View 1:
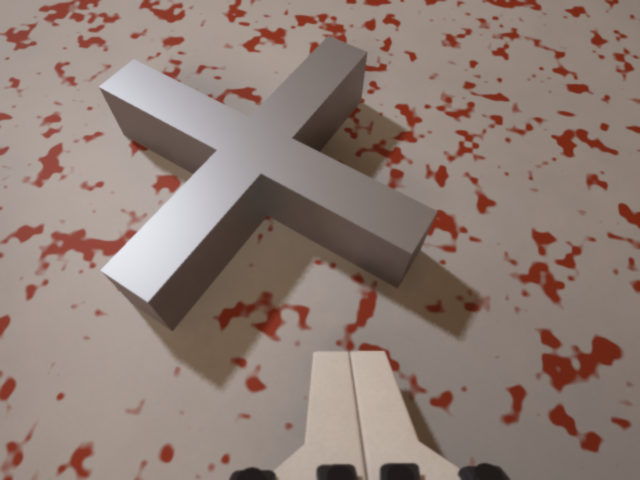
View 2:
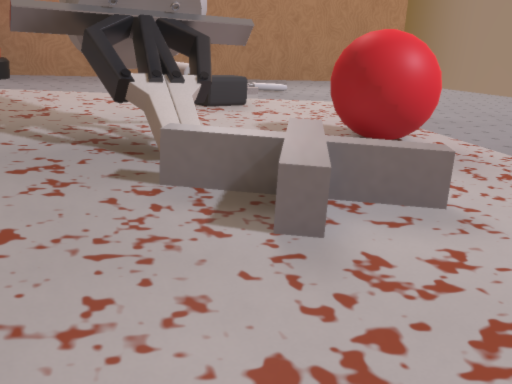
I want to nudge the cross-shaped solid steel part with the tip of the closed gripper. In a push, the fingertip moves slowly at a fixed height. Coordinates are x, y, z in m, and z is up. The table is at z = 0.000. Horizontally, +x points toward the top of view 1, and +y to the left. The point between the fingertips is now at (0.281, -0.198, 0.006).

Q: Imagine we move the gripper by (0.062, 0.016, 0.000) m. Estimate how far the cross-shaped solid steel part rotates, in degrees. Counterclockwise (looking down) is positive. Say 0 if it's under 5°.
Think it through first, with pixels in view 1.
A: The push goes from (349, 370) to (295, 176).
In view 1, it goes mostly up.
The center of mass is at (258, 167). Projected to the push's height, it's at (260, 178).
The push's line passes right of the center of mass.
Pushing up, right of the center of mass, turns it counterclockwise.
Answer: 20

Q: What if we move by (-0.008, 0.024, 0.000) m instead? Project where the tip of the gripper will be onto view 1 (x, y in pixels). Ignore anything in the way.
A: (254, 401)
